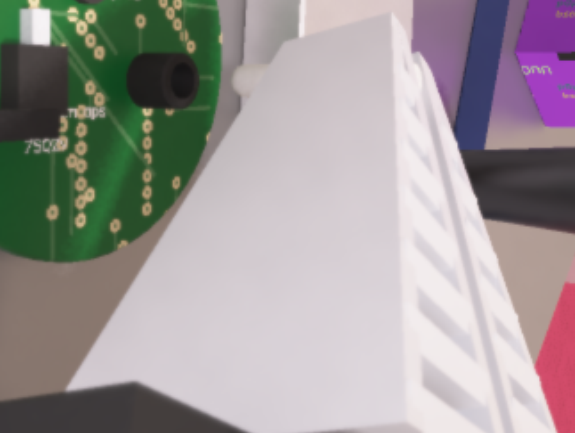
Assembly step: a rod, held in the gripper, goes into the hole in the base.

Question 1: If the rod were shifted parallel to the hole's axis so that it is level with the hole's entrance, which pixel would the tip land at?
(179, 80)
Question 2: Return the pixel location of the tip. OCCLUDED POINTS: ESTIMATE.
(234, 80)
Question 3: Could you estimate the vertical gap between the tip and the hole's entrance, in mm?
9.6 mm
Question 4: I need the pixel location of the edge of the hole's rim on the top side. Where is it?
(182, 62)
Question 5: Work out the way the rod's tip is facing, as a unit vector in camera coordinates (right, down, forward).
[-0.87, -0.01, 0.49]
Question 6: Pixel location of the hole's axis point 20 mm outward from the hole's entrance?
(301, 81)
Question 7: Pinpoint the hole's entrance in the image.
(182, 80)
